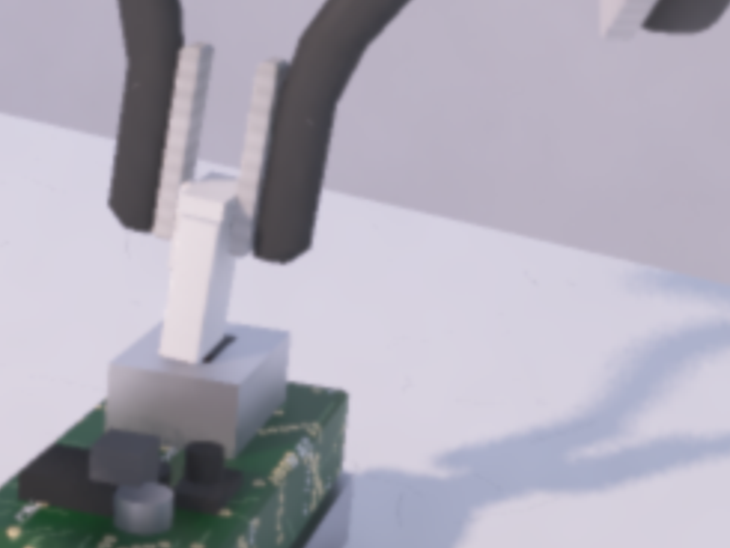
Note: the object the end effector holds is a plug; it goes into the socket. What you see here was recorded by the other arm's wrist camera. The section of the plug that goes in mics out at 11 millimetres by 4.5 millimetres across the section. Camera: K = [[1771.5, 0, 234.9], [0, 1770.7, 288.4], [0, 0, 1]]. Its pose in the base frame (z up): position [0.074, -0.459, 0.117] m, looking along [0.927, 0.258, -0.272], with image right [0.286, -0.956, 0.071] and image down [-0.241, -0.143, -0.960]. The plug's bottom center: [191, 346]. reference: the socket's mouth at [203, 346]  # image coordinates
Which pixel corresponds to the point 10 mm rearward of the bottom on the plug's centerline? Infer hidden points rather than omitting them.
[205, 262]

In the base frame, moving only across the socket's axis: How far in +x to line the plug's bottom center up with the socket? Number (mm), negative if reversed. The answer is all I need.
+1.8

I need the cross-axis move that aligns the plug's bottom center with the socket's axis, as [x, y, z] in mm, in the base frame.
[1.8, -0.8, 0.0]

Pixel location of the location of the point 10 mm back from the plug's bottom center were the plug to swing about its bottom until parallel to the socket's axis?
[197, 260]

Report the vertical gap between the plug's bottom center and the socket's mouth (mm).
0.4 mm

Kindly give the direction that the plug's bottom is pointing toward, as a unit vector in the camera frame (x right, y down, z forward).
[-0.16, 0.94, 0.30]

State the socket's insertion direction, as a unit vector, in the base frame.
[0.00, 0.00, -1.00]

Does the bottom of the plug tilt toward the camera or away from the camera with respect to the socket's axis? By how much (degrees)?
Away, 1.8°

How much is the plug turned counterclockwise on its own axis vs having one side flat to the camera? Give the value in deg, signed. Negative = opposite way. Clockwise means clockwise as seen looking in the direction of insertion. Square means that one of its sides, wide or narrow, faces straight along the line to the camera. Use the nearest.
-13.8

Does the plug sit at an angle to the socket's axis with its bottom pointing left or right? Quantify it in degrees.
Left, 4.9°

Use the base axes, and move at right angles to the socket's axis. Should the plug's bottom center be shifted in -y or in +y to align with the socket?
-y
